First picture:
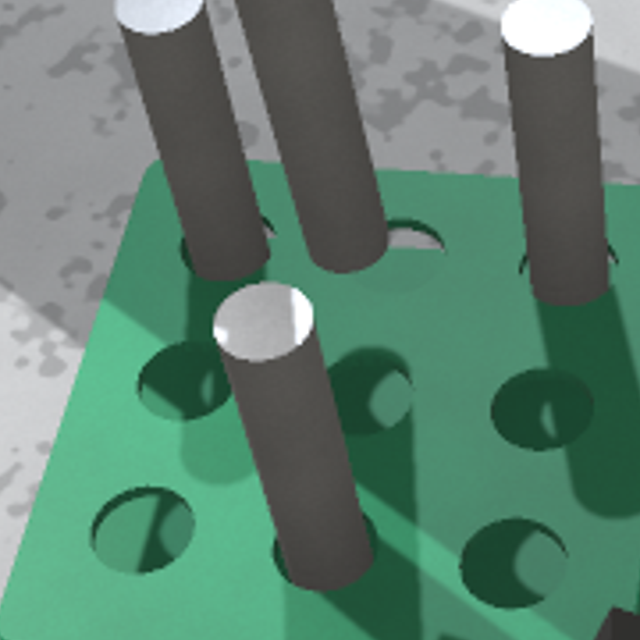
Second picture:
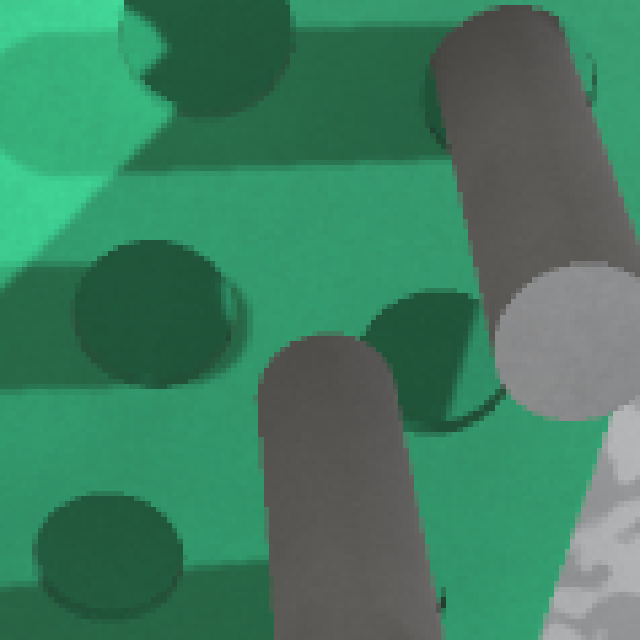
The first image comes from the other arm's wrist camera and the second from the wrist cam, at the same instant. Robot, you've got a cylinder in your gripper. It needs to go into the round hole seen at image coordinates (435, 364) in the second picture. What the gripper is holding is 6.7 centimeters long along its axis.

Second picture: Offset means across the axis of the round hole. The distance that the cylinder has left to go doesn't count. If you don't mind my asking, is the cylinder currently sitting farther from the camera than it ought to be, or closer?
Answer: closer

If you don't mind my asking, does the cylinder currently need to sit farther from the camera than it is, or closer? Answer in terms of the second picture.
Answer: farther

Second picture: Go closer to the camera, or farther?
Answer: Farther.

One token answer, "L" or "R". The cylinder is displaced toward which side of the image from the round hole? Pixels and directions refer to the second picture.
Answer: L

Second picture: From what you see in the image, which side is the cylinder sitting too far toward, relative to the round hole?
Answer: The left

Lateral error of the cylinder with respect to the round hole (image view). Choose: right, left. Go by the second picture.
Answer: Left

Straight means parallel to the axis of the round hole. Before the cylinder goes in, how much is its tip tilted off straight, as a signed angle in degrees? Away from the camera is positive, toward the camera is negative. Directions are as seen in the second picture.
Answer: +2.0°
